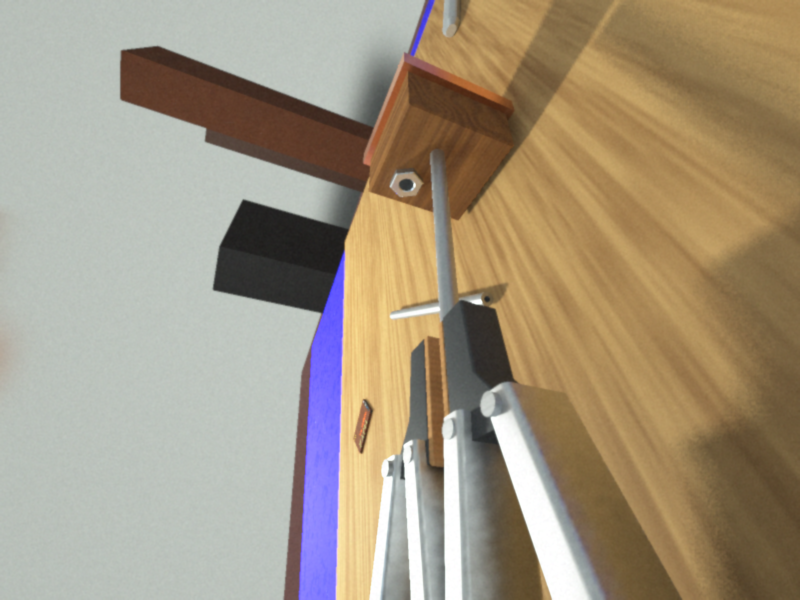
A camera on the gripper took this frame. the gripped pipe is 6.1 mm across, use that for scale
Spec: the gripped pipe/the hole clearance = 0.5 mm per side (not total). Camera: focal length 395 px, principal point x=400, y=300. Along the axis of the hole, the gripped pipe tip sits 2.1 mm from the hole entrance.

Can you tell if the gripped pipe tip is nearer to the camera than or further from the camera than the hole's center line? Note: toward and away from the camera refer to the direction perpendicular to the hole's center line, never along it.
Nearer

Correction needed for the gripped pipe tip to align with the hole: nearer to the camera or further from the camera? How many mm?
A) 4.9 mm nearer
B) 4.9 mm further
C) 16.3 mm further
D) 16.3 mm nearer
C

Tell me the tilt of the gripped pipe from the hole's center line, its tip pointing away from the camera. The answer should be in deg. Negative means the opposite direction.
3

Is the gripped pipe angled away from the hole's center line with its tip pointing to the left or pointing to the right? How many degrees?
Right, 1°

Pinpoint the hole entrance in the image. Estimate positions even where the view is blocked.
x=406, y=185

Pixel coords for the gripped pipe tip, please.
x=437, y=155

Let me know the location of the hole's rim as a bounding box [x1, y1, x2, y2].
[399, 179, 414, 191]

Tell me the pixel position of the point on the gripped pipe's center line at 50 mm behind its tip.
x=443, y=235

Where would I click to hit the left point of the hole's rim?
x=399, y=185

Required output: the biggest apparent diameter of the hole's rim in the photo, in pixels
15 px

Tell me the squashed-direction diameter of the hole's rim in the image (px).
12 px

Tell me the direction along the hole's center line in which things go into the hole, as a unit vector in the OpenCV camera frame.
[0.00, -0.82, 0.57]

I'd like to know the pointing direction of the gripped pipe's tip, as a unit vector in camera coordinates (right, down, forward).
[0.01, -0.79, 0.62]

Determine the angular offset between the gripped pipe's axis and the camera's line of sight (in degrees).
32°

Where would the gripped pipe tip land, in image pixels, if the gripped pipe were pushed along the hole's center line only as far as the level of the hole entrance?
x=437, y=152
